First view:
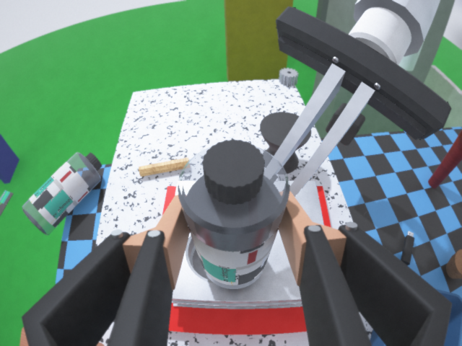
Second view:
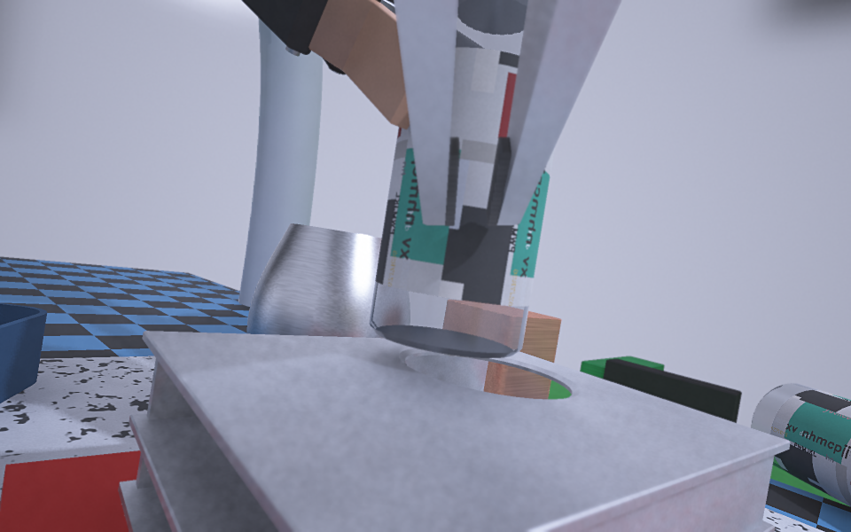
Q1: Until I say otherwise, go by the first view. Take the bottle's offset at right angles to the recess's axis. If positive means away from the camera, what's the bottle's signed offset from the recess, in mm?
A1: -11.2 mm
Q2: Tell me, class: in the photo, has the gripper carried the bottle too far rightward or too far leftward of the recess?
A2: It has carried it too far rightward.
